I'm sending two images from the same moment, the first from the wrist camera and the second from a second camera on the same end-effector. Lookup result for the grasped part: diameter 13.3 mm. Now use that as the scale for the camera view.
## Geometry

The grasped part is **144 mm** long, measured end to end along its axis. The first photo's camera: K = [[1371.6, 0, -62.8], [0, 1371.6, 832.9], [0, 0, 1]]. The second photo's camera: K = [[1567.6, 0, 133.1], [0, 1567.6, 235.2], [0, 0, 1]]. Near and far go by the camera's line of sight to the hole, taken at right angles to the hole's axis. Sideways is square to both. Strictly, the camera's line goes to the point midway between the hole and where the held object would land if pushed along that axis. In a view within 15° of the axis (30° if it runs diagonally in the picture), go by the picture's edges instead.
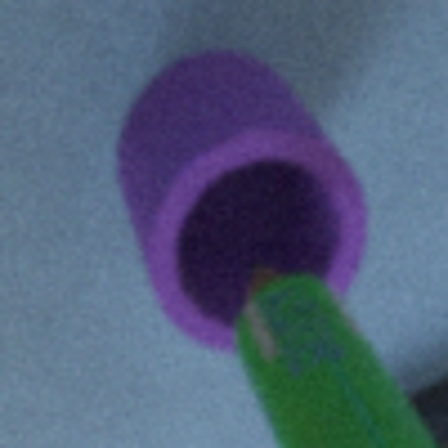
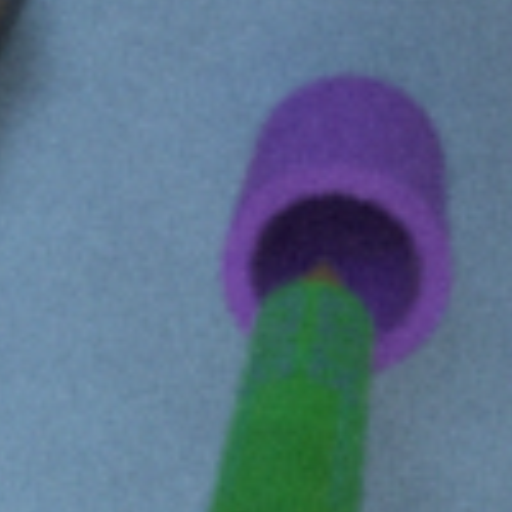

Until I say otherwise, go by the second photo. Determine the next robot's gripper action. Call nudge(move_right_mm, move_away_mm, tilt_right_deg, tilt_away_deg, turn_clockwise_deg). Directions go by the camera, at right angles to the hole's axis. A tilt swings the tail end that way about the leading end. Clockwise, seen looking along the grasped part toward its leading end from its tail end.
nudge(1.4, 1.8, 1, 0, 0)
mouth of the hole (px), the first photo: [257, 247]
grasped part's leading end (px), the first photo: [257, 270]
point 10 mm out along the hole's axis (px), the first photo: [271, 274]
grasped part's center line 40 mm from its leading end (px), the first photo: [326, 399]
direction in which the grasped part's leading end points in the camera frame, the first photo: [-0.01, -0.66, 0.75]
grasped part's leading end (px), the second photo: [324, 266]
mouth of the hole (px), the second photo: [334, 275]
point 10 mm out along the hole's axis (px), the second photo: [331, 306]
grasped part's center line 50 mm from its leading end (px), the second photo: [292, 466]
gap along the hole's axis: 2.0 mm
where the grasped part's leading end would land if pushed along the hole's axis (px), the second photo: [325, 260]
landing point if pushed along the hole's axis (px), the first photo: [255, 265]
